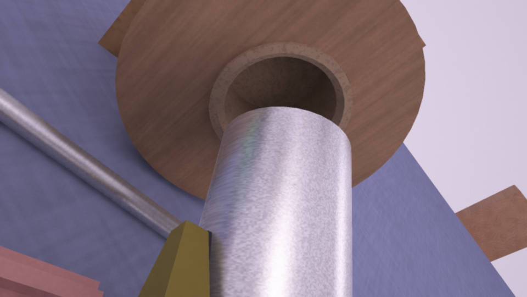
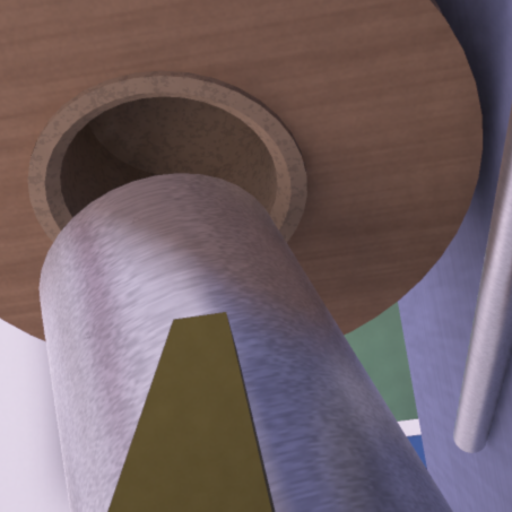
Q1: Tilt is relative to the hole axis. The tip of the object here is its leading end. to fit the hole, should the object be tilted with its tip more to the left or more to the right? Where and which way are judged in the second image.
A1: right
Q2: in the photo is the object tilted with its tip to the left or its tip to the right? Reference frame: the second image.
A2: left
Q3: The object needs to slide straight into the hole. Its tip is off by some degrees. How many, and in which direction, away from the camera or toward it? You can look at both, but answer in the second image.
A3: 7 degrees, away from the camera.
